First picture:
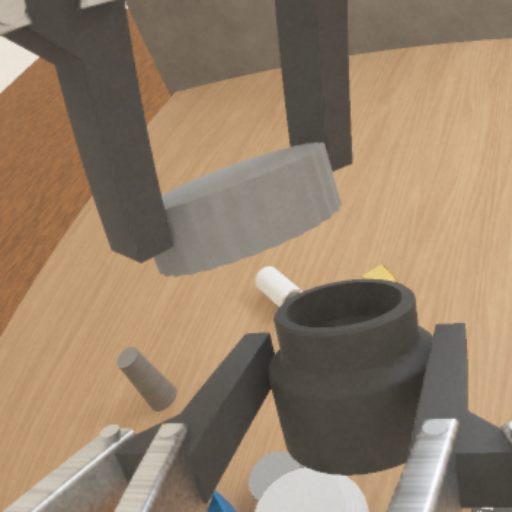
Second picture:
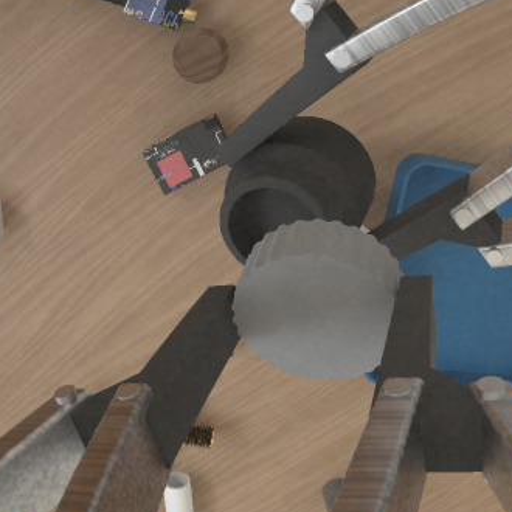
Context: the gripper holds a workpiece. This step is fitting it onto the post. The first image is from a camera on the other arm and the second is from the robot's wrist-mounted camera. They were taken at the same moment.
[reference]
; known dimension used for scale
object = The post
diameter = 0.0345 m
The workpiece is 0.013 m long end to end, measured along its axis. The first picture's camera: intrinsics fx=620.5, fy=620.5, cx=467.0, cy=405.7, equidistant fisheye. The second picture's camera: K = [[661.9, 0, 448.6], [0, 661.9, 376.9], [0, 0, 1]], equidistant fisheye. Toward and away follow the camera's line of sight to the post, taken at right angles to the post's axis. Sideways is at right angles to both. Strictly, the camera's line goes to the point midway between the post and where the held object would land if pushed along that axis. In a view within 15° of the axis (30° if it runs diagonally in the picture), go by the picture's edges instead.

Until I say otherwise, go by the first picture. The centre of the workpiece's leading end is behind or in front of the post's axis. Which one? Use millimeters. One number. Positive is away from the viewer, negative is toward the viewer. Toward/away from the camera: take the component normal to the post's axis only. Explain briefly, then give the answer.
The first picture: leading end at [248, 233], post at [343, 302]
The second picture: leading end at [324, 286], post at [274, 232]
Let g be the gap along the axis, d the offset away from the first picture's camera, and s the offset to the right in the first picture
s ≈ -18.1 mm
In the first picture it looks 17.6 mm out along the axis: 0.94 g + 0.35 d + 0.02 s = 17.6
In the second picture it looks 4.3 mm out along the axis: 0.61 g + 0.79 d + 0.04 s = 4.3
Solving: g = 23.5 mm, d = -11.8 mm
=> -11.8
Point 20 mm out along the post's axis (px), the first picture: [331, 222]
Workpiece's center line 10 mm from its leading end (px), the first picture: [233, 188]
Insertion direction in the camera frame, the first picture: [0.06, 0.85, 0.52]
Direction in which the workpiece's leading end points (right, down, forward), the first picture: [0.20, 0.82, 0.54]
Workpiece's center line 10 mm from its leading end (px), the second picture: [317, 314]
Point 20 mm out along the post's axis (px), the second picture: [248, 272]
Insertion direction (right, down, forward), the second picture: [0.13, -0.67, 0.73]
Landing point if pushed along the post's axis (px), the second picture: [348, 236]
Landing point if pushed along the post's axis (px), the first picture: [269, 337]
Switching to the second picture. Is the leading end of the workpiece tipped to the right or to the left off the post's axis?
Left
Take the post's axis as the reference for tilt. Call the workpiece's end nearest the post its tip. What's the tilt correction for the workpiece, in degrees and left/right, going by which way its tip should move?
8° right
